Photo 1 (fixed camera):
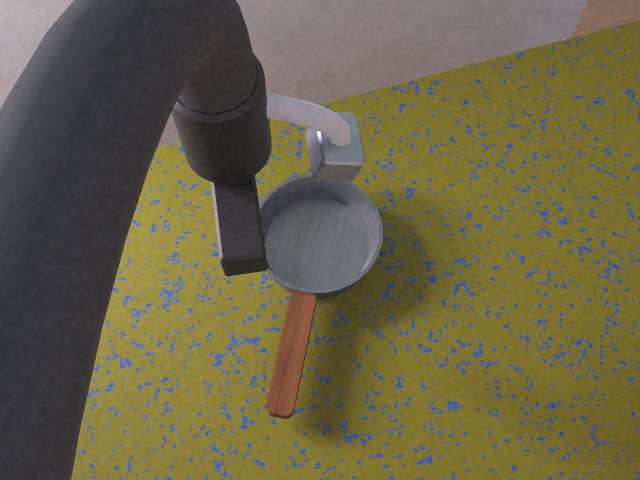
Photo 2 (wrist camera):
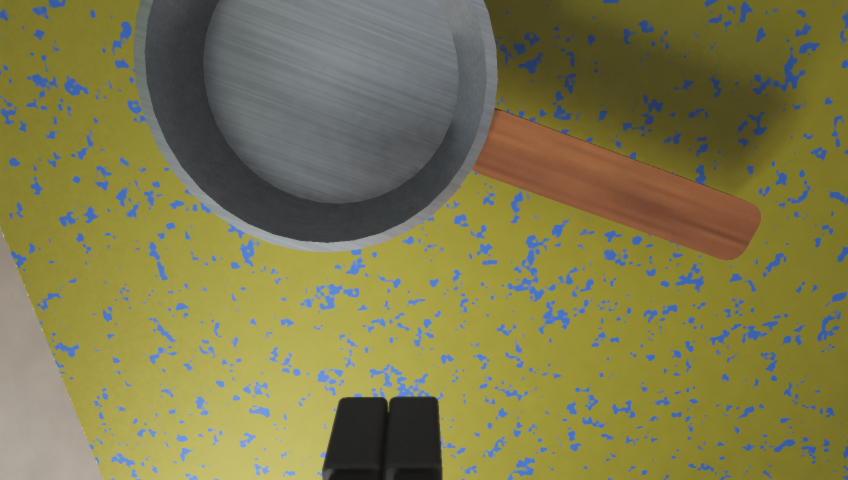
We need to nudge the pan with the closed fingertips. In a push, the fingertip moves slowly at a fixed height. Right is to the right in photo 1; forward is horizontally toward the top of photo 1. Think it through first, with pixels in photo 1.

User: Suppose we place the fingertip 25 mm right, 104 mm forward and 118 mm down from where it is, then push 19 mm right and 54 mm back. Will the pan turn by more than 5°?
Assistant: Center of mass: [314, 251]
Path: [286, 174] to [306, 227]
Looking along the push, its line passes 1 mm left of the center of mass.
That leaves almost no lever to turn it.
Answer: No
